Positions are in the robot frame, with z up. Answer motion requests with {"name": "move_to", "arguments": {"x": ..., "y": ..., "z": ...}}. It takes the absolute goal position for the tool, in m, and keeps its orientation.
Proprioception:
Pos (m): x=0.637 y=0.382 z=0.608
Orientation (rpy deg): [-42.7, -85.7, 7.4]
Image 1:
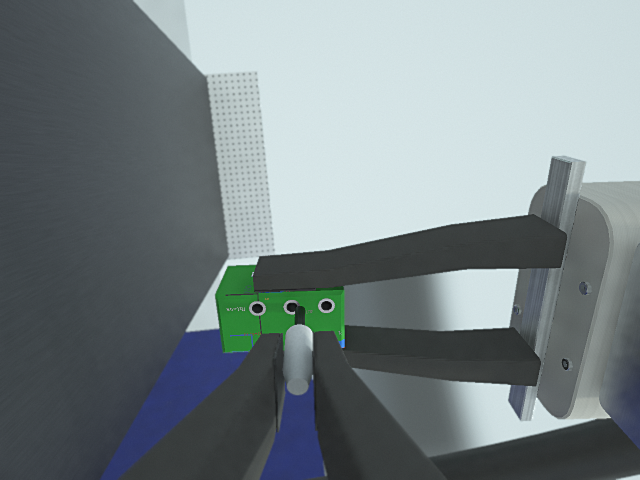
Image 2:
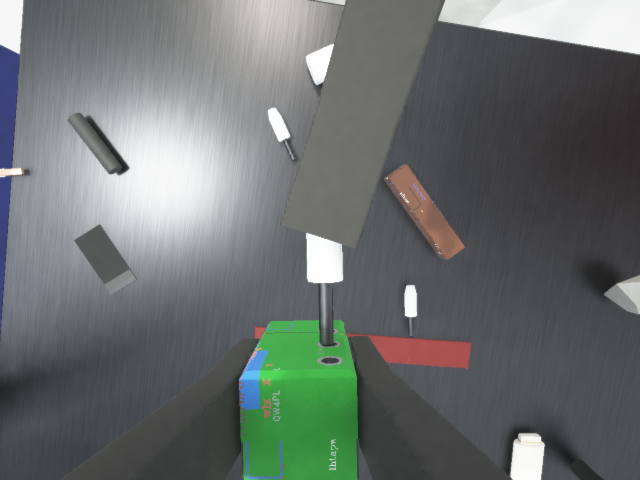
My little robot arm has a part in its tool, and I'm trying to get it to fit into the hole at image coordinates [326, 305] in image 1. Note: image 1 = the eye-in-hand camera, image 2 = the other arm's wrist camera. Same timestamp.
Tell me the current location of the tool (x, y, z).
x=0.637 y=0.382 z=0.608

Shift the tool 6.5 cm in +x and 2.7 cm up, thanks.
{"name": "move_to", "arguments": {"x": 0.702, "y": 0.382, "z": 0.635}}
